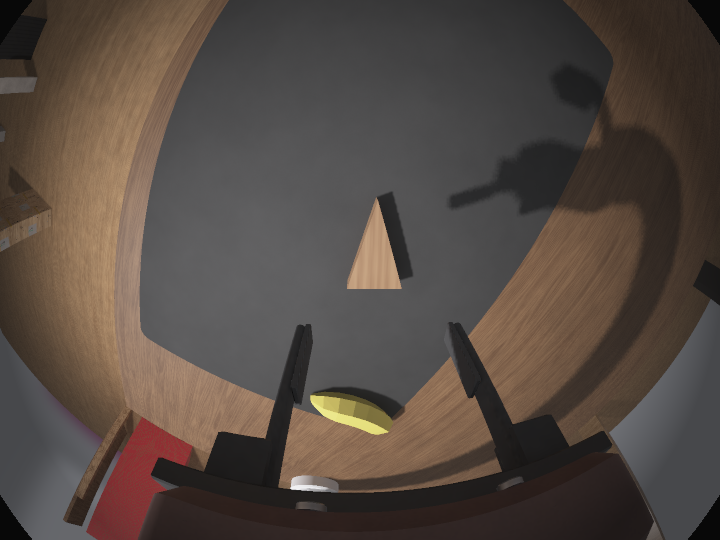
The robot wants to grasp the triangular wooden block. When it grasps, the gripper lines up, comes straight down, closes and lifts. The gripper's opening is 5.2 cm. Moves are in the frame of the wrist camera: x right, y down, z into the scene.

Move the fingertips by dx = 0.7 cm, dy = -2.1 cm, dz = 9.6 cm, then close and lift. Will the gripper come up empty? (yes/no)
no
